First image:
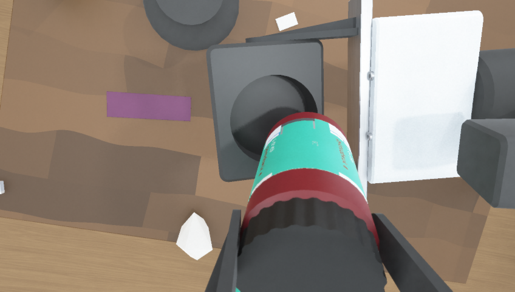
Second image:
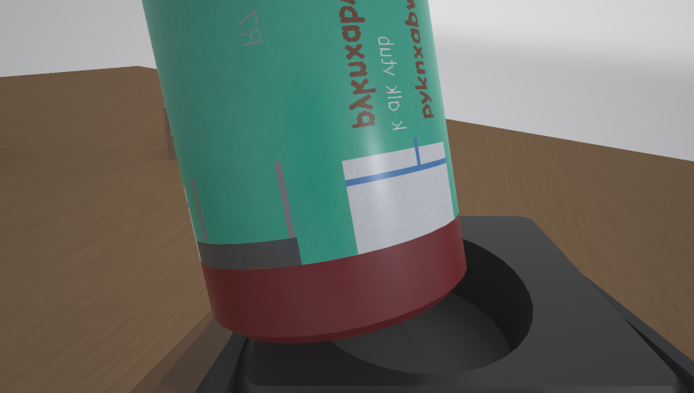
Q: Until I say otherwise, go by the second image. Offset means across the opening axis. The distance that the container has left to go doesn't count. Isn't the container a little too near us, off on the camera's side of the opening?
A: Yes
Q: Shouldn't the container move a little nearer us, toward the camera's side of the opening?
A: No
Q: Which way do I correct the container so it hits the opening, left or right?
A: right
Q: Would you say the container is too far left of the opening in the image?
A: Yes
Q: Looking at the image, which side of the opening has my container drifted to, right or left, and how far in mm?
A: Left, 14 mm
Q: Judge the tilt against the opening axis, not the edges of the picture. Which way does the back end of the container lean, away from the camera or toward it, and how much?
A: Away from the camera, 17.0 degrees.
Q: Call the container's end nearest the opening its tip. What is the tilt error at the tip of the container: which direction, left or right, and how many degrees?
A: Right, 11.9°
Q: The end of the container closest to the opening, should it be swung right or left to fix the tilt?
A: It should be swung left.
